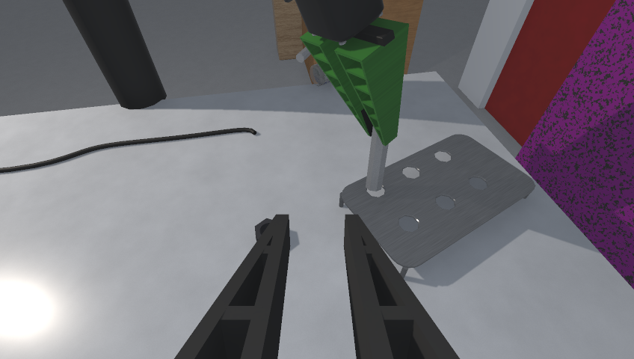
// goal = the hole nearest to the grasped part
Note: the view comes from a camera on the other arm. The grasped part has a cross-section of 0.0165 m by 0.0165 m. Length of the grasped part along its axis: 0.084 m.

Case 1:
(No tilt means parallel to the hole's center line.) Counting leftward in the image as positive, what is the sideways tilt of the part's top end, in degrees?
2.4°
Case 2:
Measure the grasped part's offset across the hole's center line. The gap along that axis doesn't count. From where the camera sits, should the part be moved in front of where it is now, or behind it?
behind
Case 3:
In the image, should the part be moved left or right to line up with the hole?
Right
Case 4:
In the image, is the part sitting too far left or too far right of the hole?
Left
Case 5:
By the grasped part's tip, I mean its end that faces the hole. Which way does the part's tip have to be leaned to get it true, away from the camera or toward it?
Away
